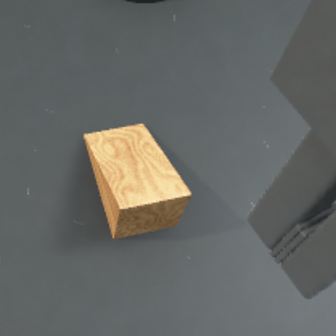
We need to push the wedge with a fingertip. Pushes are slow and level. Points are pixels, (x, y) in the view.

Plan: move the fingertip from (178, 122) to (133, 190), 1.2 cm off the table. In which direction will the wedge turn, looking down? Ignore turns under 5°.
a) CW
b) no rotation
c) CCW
c
